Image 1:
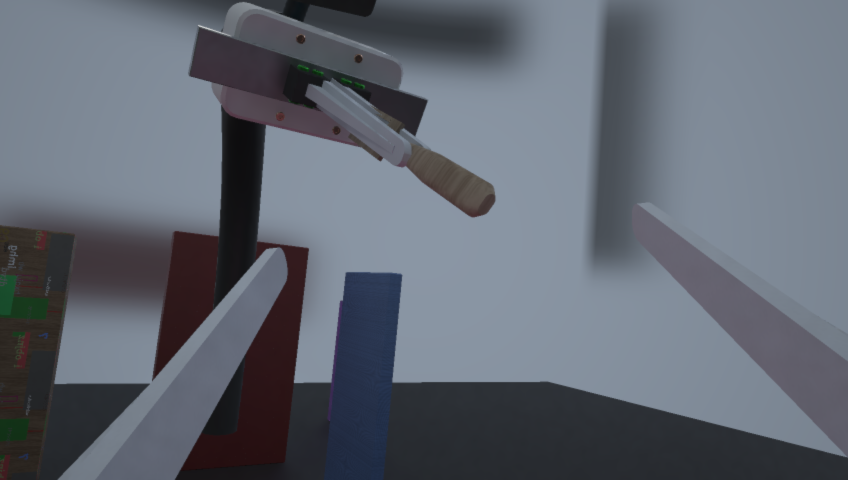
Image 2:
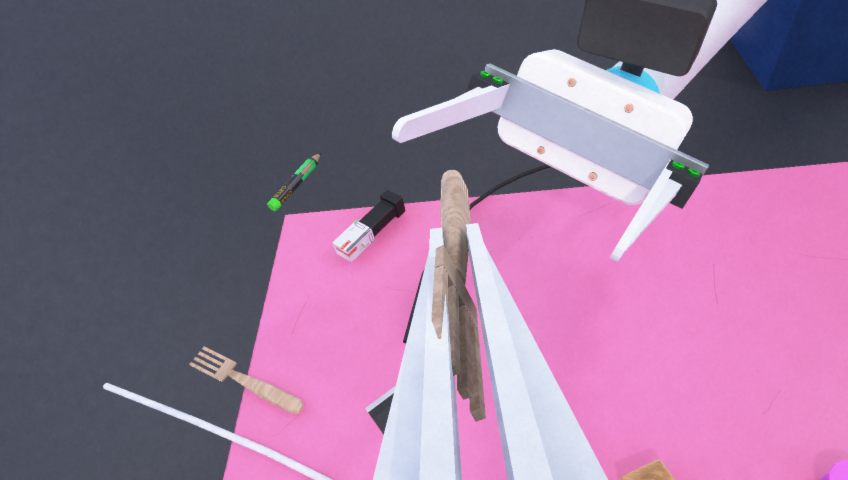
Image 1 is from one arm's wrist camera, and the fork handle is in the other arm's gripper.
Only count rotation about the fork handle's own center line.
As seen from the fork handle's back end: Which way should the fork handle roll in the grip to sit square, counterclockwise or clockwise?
Clockwise
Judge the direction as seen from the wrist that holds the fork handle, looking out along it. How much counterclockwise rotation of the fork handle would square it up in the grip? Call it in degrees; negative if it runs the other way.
-19
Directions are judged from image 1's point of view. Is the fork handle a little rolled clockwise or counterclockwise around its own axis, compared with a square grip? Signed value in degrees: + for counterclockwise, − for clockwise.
-19
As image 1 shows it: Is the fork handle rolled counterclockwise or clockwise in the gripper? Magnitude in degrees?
19 degrees clockwise
